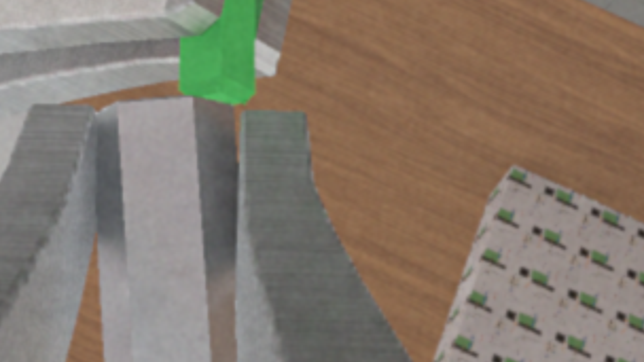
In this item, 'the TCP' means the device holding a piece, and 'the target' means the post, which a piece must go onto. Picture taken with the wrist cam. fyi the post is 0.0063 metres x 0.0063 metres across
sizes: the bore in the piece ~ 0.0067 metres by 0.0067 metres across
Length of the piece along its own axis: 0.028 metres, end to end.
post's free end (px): (216, 101)
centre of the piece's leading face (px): (161, 108)
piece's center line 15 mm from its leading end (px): (170, 249)
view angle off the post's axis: 66°
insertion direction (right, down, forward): [0.01, -0.93, 0.37]
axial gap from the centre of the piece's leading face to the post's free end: 4 mm
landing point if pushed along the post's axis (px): (162, 75)

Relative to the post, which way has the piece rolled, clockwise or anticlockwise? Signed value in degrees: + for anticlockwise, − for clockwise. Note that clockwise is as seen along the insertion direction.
-35

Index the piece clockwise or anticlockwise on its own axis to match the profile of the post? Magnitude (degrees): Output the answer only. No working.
35° anticlockwise

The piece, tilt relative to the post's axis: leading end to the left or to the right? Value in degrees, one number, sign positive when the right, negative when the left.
-5

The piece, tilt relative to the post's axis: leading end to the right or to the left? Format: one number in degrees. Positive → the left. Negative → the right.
5

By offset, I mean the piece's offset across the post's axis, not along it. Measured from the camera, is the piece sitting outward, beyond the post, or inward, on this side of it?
Inward

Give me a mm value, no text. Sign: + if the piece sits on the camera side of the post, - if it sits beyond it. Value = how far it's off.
7

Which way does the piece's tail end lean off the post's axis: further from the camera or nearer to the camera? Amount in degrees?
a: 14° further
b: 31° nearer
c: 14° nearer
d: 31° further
a

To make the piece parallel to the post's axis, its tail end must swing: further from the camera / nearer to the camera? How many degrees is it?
14° nearer
